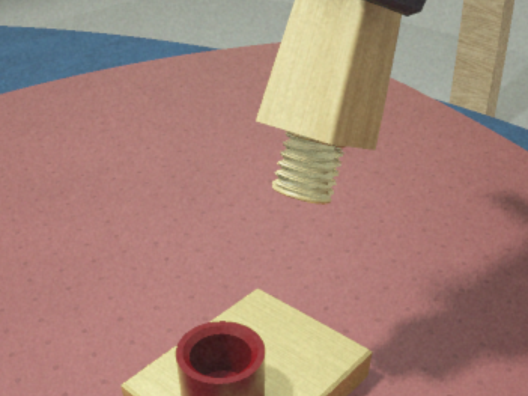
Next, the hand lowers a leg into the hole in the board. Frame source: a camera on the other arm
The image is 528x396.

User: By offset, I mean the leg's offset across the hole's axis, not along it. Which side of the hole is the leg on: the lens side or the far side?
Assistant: the far side

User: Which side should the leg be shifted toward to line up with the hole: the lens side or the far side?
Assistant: the lens side

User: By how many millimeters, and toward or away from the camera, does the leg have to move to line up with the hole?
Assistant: 22 mm toward the camera.

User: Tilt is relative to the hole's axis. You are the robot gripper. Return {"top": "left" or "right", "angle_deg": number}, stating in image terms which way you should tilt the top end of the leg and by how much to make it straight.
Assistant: {"top": "left", "angle_deg": 13}

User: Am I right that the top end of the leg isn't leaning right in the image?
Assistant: No

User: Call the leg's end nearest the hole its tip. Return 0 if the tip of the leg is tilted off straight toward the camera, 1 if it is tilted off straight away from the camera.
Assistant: 0

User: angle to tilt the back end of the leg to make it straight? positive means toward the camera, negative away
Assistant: +17°

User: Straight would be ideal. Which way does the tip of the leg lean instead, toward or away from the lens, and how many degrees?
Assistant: Toward the lens, 17°

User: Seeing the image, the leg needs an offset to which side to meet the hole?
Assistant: The left

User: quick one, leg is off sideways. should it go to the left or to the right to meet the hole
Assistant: to the left

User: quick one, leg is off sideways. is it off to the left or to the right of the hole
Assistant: to the right
